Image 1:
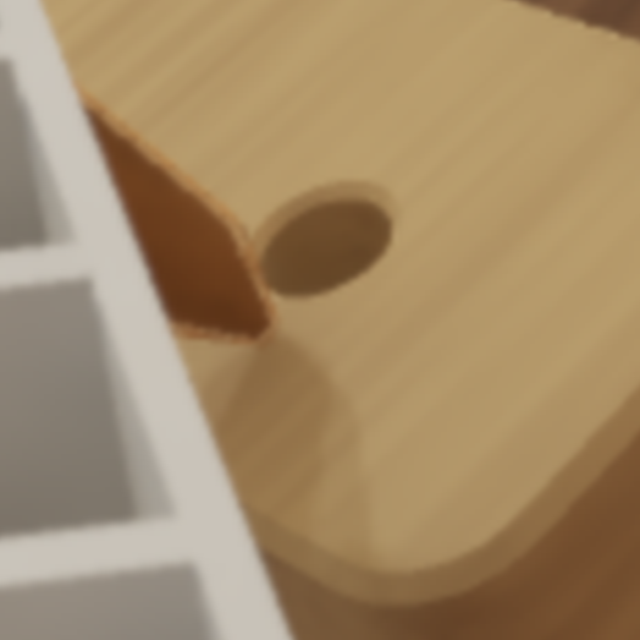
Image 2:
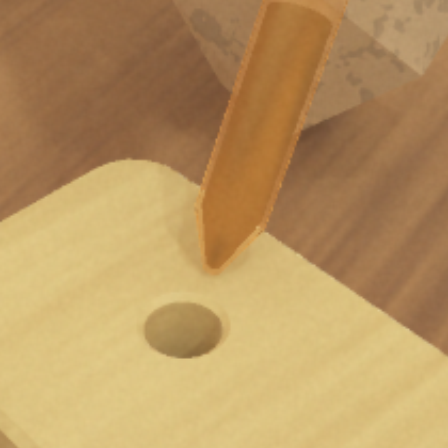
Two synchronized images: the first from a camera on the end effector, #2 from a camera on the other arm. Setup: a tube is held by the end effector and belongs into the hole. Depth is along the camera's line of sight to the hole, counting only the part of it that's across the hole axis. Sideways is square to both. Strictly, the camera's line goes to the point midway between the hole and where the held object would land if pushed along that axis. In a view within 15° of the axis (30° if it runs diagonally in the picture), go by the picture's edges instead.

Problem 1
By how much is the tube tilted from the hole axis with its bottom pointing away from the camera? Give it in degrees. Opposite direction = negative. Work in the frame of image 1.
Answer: +6
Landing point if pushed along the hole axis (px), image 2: (211, 274)
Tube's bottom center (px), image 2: (211, 269)
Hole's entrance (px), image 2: (183, 324)
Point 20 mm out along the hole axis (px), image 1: (221, 27)
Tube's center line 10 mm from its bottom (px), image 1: (178, 260)
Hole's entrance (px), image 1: (321, 238)
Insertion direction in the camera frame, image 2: [0.07, 0.74, 0.67]
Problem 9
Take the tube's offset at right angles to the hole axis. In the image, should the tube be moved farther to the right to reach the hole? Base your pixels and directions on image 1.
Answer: Yes
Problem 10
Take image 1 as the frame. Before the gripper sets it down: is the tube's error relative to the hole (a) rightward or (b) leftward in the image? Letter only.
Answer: b
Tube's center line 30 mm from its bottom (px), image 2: (281, 68)
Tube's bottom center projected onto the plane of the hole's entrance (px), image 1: (270, 340)
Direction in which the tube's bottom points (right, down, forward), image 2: [-0.22, 0.82, 0.52]
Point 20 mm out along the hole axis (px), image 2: (183, 206)
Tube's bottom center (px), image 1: (265, 330)
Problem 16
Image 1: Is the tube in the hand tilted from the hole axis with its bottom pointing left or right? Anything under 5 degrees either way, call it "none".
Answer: Right
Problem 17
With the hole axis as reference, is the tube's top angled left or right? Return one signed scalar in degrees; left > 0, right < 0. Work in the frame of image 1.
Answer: +18
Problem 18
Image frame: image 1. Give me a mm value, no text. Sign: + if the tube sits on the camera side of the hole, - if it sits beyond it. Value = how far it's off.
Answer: 8
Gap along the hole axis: 1 mm
